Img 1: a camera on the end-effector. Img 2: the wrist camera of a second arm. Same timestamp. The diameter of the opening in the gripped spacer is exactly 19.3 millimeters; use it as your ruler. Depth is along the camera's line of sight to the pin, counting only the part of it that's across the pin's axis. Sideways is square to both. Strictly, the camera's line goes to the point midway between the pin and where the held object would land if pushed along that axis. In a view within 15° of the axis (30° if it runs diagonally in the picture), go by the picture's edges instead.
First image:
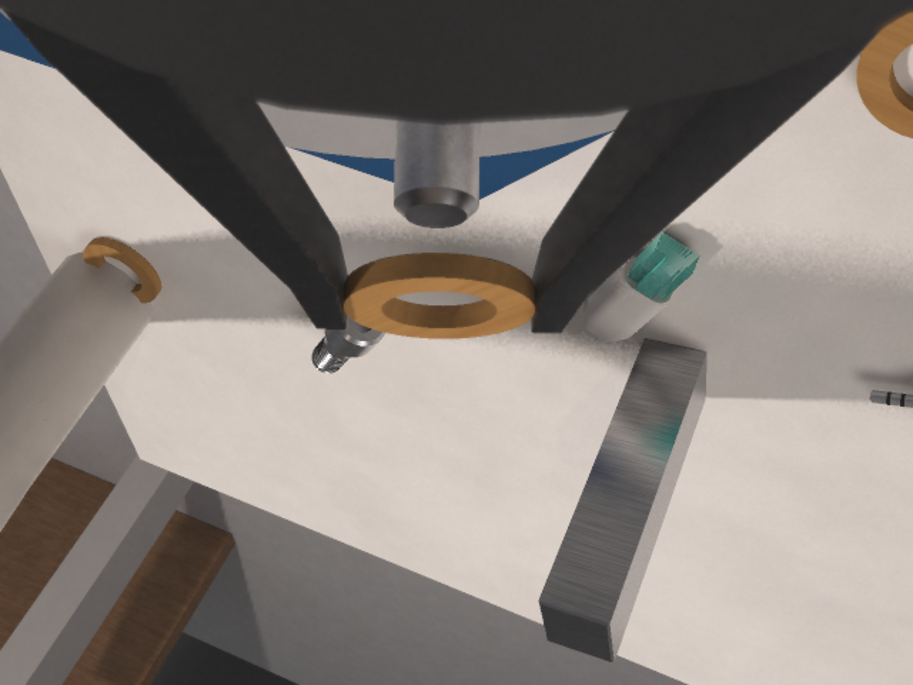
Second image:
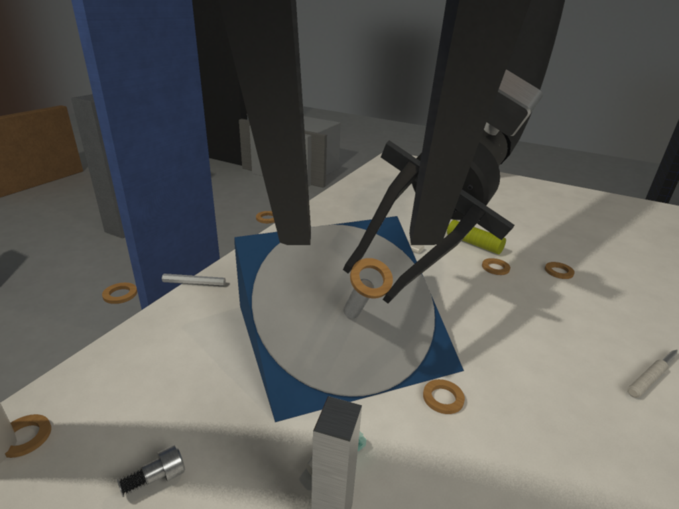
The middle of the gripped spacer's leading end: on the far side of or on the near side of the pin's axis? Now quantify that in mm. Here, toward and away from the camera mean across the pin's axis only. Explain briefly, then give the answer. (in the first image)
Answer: The first image: leading end at (439, 287), pin at (436, 216)
The second image: leading end at (370, 279), pin at (365, 285)
Let g be the gap along the axis, d the offset away from the first image's camera, and s the offset to the right in the first image
s ≈ 0.9 mm
In the first image it looks 11.8 mm out along the axis: 0.92 g + 0.4 d = 11.8
In the second image it looks 6.1 mm out along the axis: 0.53 g - 0.84 d - 0.13 s = 6.1
Solving: g = 12.6 mm, d = 0.5 mm
Answer: 0.5 mm to the far side
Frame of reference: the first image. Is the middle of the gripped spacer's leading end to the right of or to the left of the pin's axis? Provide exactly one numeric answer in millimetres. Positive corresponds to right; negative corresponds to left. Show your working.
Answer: Leading end at (439, 287), pin at (436, 216)
Gap along the axis ≈ 12.7 mm
Pushed straight on, it lands at (441, 217)
Its miss has a component of 5.1 px right
Scale that way ≈ 5.85 px/mm
Offset = 5.1 / 5.85 = 0.9 mm
Answer: +0.9
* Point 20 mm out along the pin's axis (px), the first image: (433, 327)
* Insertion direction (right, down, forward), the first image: [0.01, -0.96, 0.29]
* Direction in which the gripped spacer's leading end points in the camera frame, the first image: [0.01, -0.96, 0.29]
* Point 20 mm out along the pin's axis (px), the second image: (372, 273)
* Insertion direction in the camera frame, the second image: [-0.21, 0.52, 0.83]
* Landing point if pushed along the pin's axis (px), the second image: (366, 287)
